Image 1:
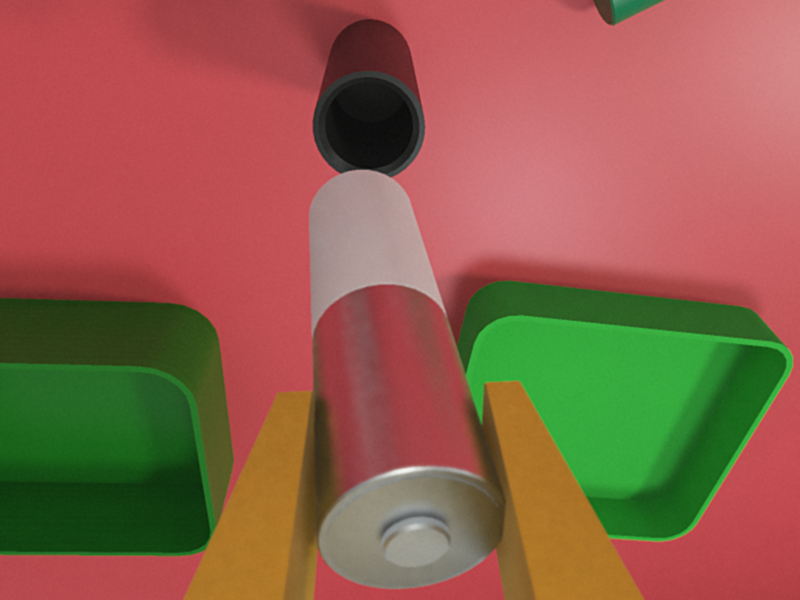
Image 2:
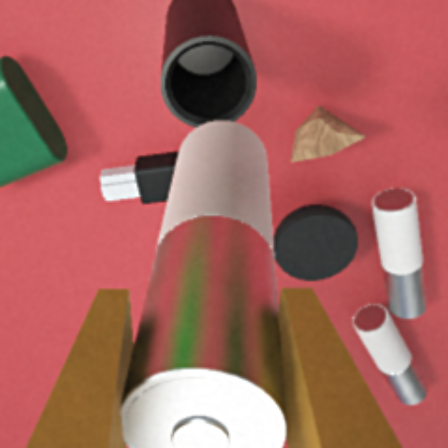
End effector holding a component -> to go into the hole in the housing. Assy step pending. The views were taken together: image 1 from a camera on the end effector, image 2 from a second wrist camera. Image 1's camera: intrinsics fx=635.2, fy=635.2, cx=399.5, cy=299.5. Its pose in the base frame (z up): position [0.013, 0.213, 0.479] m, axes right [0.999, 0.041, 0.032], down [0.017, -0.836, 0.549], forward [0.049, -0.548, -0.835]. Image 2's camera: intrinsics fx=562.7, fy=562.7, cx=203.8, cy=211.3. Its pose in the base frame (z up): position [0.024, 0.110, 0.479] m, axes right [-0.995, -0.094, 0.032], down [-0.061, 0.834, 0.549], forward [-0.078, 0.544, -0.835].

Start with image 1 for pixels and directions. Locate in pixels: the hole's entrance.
x=369, y=129
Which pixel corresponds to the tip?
x=360, y=217
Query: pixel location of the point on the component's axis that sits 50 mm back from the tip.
x=395, y=420
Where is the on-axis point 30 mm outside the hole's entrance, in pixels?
x=367, y=178
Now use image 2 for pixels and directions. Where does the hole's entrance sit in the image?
x=208, y=84
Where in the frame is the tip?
x=222, y=161
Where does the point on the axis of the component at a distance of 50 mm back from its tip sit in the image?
x=209, y=333
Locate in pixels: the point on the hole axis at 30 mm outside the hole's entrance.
x=213, y=132
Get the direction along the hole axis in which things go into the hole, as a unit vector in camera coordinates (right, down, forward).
[-0.03, -0.55, 0.84]
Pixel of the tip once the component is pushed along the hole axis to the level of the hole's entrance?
x=212, y=82
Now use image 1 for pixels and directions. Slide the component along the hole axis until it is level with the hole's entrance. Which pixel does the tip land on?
x=364, y=132
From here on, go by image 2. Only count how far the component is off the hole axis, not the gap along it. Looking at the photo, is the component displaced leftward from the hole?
No
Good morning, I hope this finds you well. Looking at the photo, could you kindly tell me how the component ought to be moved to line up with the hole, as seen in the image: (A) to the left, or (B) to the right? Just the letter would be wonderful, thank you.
A
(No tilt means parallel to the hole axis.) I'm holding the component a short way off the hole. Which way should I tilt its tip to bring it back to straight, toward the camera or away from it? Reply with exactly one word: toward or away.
toward
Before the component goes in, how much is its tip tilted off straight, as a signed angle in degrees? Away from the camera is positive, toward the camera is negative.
+2°
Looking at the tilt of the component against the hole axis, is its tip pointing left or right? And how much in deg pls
Right, 5 degrees
